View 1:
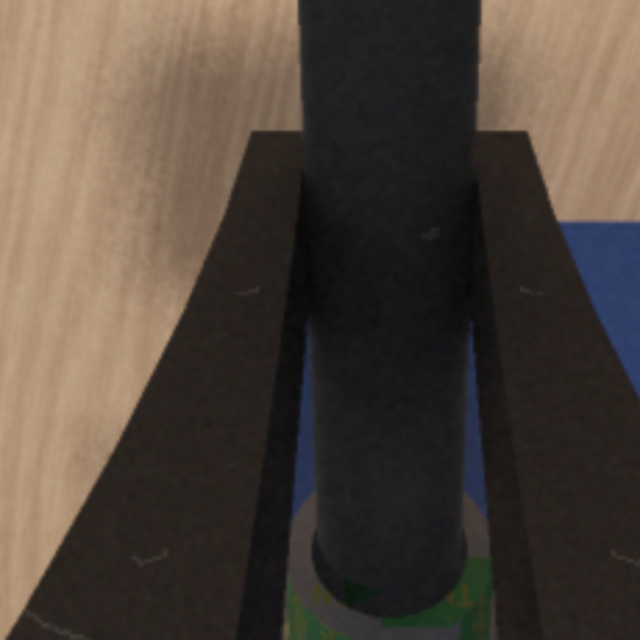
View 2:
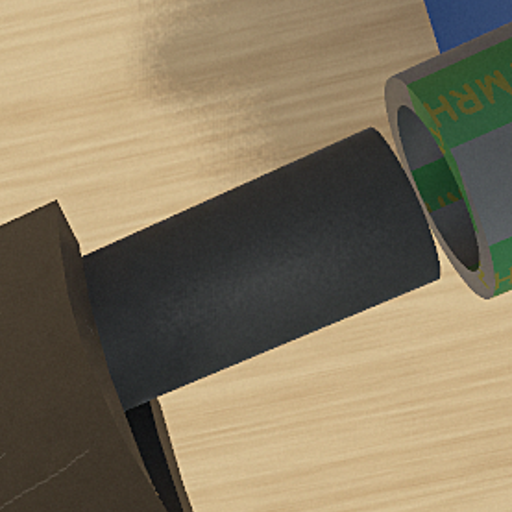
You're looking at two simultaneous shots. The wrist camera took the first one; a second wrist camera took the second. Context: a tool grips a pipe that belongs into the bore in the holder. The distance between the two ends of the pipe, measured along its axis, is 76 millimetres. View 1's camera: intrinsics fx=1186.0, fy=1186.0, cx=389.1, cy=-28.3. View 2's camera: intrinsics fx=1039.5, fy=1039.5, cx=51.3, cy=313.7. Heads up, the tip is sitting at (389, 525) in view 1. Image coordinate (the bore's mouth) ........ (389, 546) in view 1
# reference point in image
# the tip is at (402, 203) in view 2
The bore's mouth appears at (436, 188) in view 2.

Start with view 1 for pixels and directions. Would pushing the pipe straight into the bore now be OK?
Yes. It's lined up and straight, so guide it straight in.
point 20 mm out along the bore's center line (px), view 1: (389, 407)
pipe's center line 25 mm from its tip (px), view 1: (389, 344)
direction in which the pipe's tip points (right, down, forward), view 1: [0.00, 0.91, 0.42]
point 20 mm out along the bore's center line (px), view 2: (237, 275)
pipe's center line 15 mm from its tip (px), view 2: (253, 268)
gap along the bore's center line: 3 mm
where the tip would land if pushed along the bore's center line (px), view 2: (436, 188)
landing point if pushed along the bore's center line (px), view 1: (389, 546)
